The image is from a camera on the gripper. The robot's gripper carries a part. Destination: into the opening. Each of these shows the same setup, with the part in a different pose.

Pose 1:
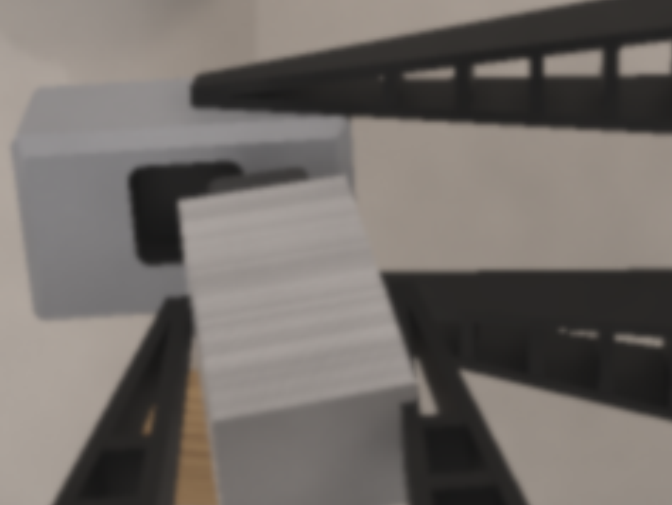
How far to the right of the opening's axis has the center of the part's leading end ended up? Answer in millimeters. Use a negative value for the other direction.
8.8
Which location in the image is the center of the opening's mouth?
(189, 214)
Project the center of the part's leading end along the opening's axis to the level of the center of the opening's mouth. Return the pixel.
(259, 203)
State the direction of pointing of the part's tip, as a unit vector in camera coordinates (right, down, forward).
[-0.24, -0.40, 0.88]

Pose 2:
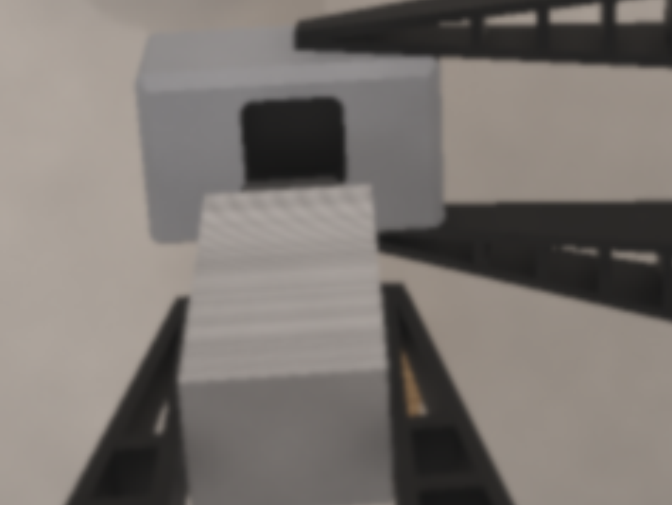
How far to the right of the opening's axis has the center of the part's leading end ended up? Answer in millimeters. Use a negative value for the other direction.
0.0
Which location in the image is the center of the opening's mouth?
(294, 145)
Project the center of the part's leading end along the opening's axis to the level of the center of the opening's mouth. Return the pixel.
(294, 145)
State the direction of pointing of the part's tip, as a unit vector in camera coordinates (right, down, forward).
[-0.07, -0.31, 0.95]

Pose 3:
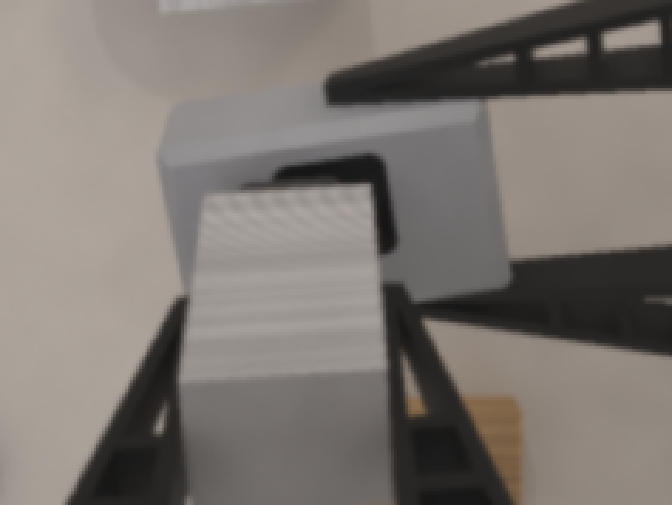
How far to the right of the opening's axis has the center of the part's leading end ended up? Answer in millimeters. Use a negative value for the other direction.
-5.5
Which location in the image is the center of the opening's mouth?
(335, 211)
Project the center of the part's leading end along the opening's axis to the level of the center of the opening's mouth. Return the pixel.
(292, 216)
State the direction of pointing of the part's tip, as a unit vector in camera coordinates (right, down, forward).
[-0.07, -0.31, 0.95]

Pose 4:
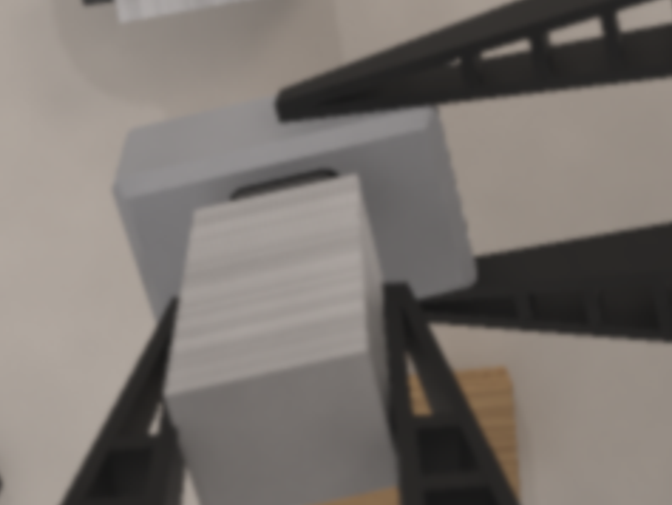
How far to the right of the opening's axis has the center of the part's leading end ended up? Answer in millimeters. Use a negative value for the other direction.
-0.5
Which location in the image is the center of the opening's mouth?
(295, 227)
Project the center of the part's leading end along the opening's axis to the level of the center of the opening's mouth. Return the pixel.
(292, 216)
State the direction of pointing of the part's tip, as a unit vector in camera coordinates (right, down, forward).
[-0.06, -0.29, 0.95]

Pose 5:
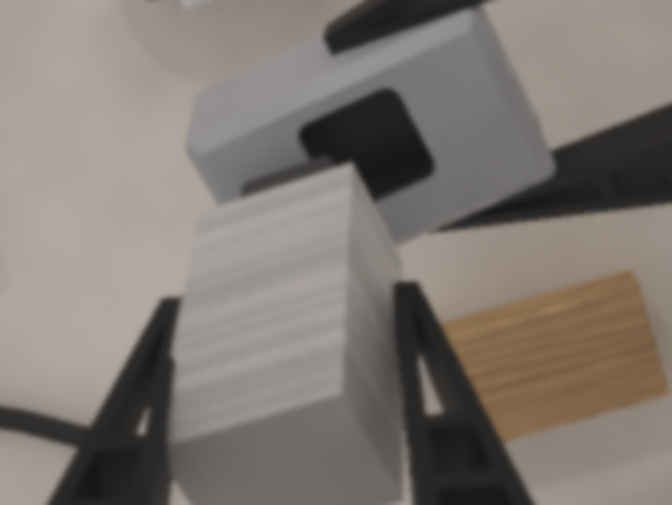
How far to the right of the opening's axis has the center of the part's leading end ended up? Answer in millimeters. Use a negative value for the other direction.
-8.3
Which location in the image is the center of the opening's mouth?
(367, 151)
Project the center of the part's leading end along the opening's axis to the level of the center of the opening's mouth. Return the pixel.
(305, 174)
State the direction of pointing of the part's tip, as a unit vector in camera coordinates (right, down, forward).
[-0.01, -0.46, 0.89]

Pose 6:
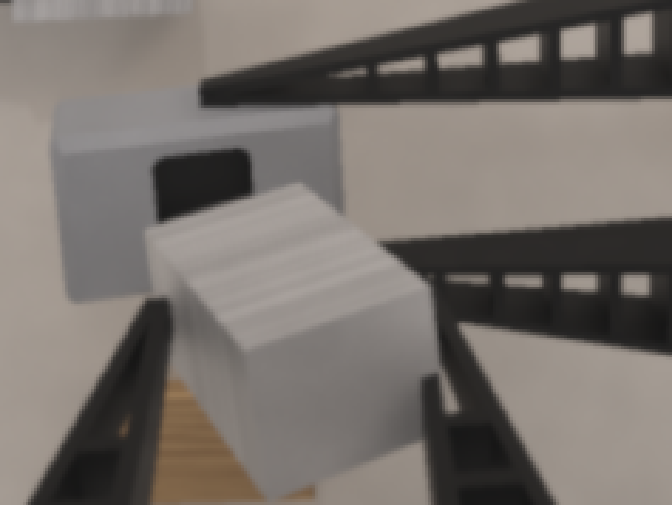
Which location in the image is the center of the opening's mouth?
(204, 197)
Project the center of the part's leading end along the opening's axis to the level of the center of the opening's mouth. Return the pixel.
(202, 148)
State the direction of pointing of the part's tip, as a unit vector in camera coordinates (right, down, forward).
[-0.44, -0.12, 0.89]

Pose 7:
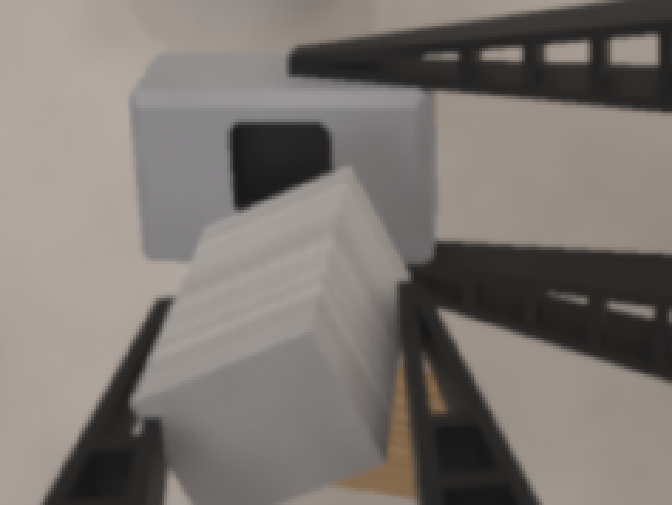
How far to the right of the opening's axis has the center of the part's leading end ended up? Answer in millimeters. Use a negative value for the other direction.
6.5
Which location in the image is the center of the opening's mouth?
(281, 169)
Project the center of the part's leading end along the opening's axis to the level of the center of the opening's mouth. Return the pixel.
(332, 159)
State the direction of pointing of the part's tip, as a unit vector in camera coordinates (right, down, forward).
[0.07, -0.26, 0.96]

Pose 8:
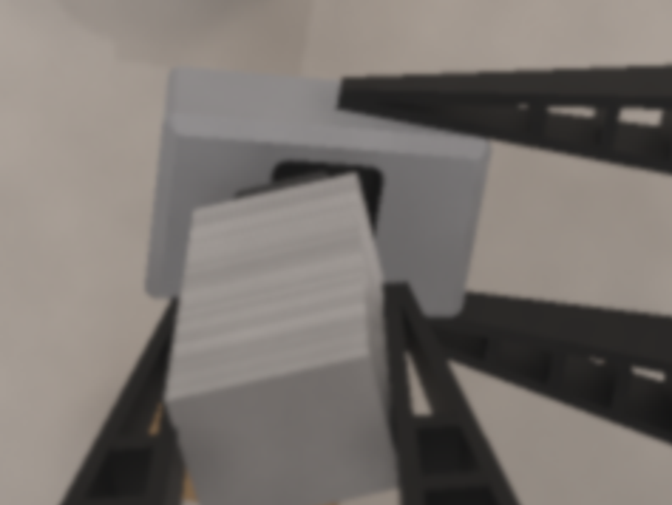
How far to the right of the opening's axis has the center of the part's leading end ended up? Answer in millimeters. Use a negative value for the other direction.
-4.1
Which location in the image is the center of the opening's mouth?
(322, 212)
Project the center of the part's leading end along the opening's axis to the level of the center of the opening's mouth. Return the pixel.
(290, 209)
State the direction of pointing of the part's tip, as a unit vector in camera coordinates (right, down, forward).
[-0.07, -0.31, 0.95]
